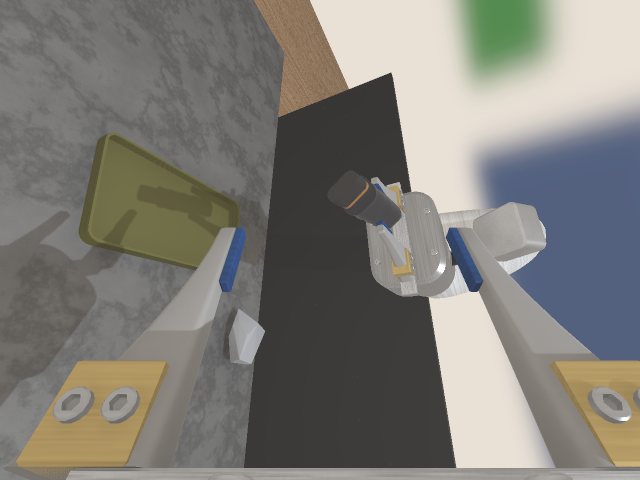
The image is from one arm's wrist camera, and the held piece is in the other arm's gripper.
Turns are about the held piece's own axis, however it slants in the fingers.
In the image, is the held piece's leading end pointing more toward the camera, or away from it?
toward
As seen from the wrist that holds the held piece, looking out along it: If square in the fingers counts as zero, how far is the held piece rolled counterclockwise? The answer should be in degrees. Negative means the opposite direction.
-32
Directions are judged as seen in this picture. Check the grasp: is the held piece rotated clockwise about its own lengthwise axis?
no
